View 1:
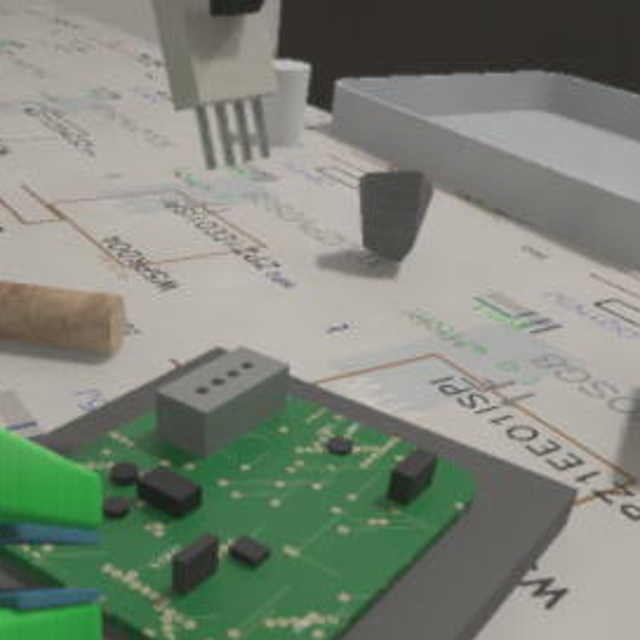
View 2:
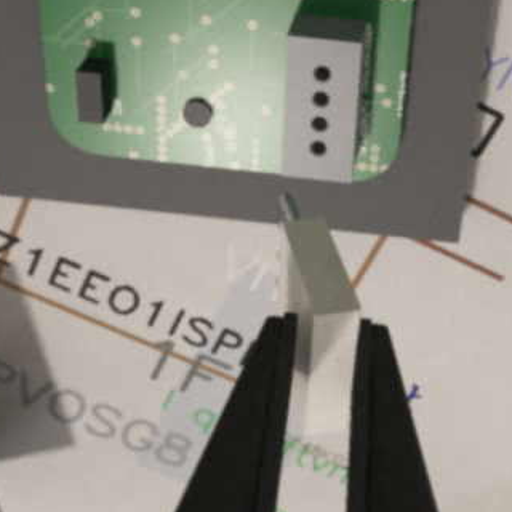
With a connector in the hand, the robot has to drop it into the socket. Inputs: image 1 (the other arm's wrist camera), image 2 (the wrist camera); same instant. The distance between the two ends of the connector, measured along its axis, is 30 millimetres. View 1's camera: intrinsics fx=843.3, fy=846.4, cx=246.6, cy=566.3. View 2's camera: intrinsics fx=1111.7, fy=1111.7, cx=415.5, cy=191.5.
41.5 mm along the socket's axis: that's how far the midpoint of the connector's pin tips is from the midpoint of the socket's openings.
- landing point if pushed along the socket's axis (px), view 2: (318, 117)
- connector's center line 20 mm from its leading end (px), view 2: (314, 324)
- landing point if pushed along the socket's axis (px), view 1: (229, 375)
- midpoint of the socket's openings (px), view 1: (225, 377)
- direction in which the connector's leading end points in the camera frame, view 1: [0.20, 0.89, 0.41]
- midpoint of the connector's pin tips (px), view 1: (239, 163)
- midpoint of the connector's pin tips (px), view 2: (283, 239)
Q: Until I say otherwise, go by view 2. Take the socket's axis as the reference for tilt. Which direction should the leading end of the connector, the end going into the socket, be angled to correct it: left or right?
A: right
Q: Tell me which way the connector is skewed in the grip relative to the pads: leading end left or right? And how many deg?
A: left, 17.0 degrees
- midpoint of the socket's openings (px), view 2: (320, 111)
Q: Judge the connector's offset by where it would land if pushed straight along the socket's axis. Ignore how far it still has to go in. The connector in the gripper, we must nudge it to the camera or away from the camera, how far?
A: To the camera, 1.1 mm.
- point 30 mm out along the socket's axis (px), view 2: (297, 195)
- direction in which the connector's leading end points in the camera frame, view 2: [-0.30, -0.55, 0.78]
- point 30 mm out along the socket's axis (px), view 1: (231, 230)
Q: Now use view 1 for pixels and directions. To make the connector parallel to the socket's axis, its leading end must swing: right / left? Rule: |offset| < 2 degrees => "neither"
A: left
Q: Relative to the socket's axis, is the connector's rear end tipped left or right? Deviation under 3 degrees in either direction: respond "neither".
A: left
